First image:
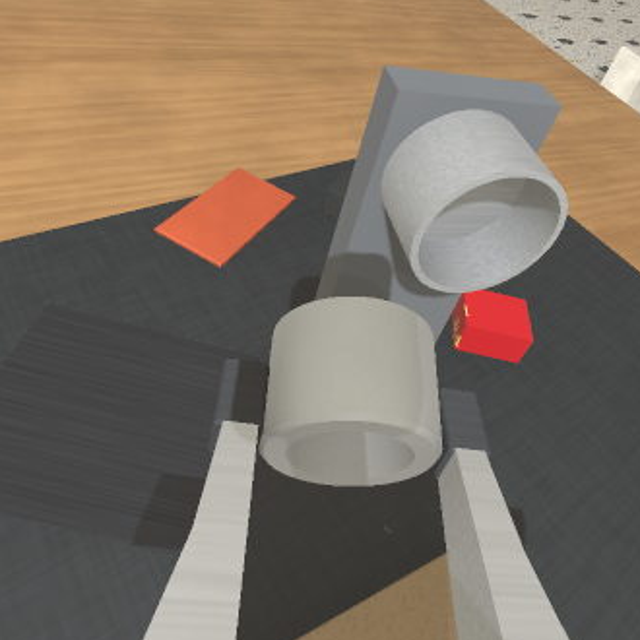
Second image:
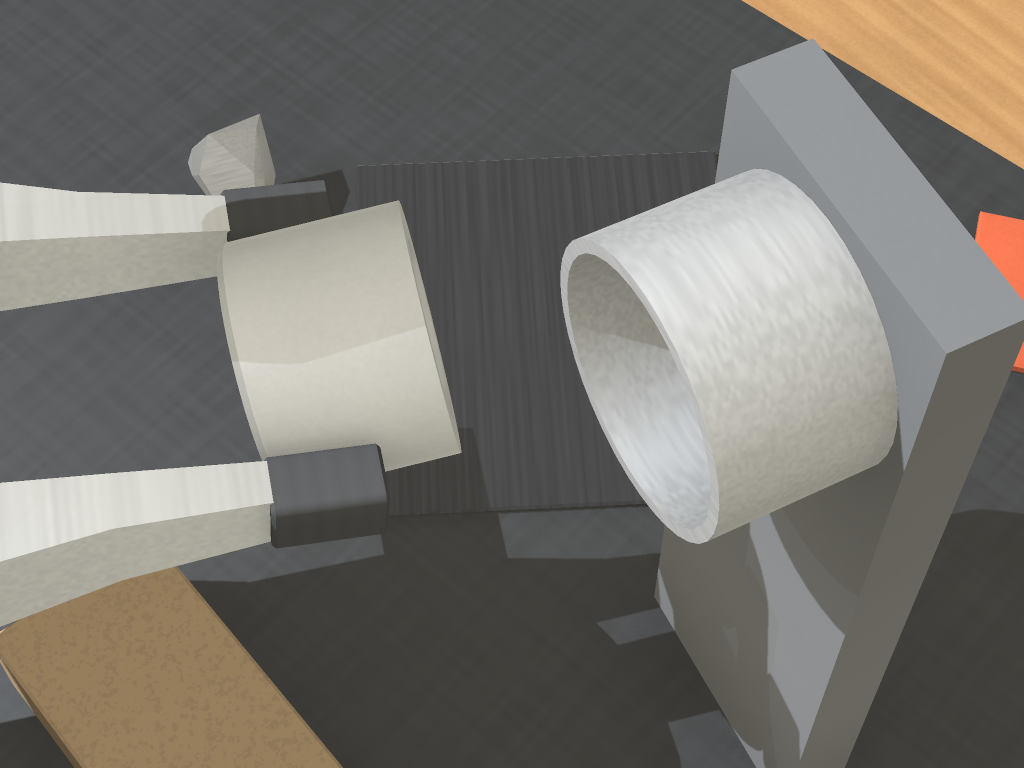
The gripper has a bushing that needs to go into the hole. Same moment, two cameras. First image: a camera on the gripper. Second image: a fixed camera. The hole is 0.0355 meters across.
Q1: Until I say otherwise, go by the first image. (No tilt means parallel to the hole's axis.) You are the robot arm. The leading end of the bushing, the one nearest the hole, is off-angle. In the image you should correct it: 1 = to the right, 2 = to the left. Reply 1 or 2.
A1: 2
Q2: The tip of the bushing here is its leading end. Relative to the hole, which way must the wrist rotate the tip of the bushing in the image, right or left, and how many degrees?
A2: Left, 16.1 degrees
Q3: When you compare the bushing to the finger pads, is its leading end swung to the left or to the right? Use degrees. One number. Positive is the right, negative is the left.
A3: 0.0
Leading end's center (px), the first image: (353, 342)
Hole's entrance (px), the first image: (489, 237)
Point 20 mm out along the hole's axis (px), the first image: (529, 302)
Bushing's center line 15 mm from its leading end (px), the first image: (351, 407)
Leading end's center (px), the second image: (430, 326)
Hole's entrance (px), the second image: (635, 392)
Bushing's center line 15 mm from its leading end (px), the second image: (323, 353)
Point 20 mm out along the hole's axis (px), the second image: (485, 456)
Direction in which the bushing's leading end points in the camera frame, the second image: [0.97, -0.24, 0.01]
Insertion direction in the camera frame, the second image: [0.90, -0.37, 0.24]
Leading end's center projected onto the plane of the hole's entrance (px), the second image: (514, 292)
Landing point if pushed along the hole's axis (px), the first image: (339, 298)
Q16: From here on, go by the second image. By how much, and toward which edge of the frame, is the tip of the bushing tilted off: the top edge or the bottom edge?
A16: 8.7° toward the bottom edge
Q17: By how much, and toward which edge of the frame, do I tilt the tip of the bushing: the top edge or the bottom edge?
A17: 8.7° toward the top edge
